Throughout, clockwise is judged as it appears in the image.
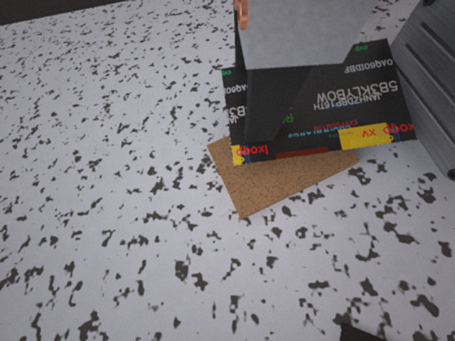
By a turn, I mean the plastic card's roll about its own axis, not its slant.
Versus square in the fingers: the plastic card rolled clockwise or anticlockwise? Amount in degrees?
Clockwise, 16.6 degrees
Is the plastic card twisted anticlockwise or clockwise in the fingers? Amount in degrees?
Clockwise, 16.6 degrees
